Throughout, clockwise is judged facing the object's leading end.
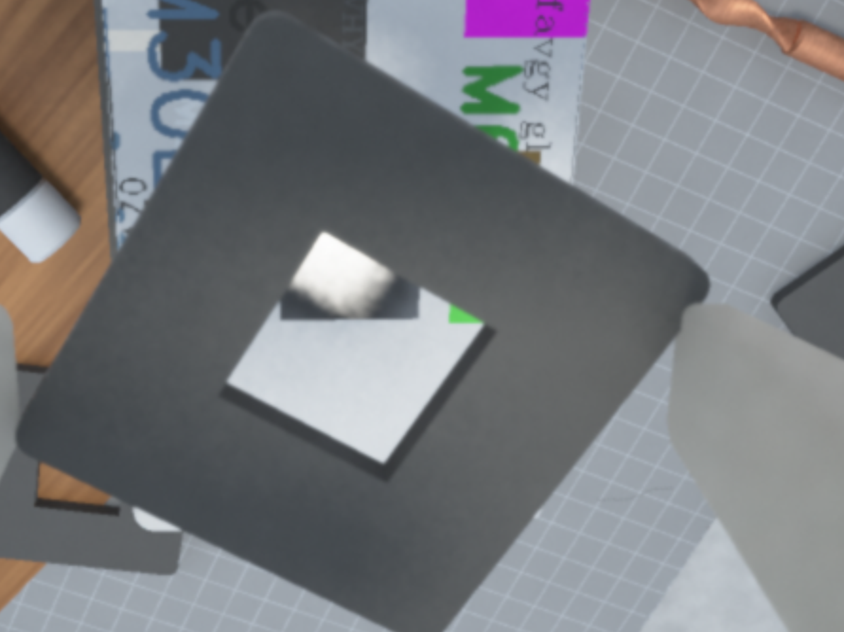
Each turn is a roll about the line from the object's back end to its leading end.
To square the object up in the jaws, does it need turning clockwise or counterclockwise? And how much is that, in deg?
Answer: clockwise, 31°
